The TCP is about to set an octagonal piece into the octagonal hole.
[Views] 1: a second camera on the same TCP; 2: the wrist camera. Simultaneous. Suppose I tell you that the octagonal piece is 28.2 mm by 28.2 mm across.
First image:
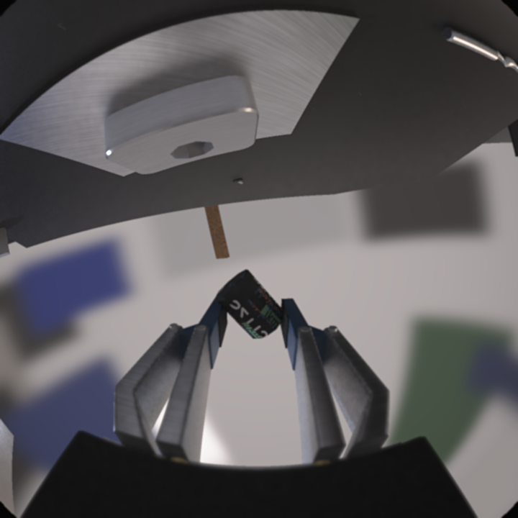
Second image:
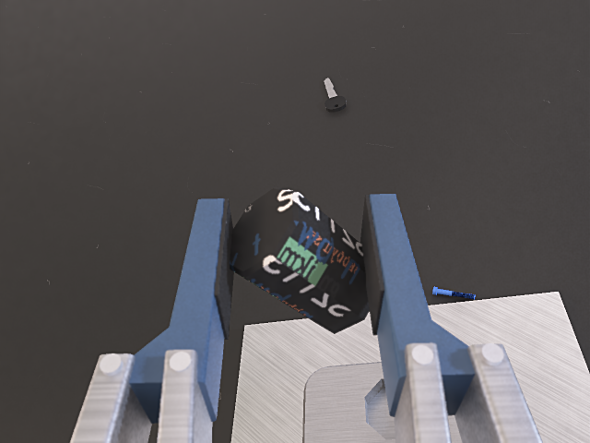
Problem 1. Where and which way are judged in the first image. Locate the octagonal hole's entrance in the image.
(192, 150)
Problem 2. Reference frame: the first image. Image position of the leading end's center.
(230, 282)
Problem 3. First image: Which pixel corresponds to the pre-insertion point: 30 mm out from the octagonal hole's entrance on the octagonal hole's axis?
(200, 192)
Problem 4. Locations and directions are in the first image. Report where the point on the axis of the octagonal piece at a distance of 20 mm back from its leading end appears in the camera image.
(249, 304)
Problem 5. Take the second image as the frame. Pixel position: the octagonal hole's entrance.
(396, 407)
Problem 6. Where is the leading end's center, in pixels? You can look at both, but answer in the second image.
(347, 291)
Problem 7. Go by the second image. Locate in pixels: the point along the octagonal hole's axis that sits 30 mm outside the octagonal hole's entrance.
(388, 377)
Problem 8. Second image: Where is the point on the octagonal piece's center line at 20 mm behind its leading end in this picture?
(307, 263)
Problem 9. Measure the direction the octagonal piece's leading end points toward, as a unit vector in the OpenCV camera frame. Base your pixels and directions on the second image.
[0.67, 0.51, 0.54]
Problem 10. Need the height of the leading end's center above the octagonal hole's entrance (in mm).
93
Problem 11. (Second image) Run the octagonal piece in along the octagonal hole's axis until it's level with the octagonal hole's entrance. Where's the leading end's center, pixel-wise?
(383, 408)
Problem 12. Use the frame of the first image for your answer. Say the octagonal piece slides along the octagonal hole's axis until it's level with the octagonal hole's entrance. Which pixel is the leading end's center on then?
(201, 148)
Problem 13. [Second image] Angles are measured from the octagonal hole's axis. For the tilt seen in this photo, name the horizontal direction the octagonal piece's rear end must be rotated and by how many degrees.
Right, 27°
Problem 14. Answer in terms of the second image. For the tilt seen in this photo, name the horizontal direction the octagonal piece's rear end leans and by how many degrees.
Left, 27°
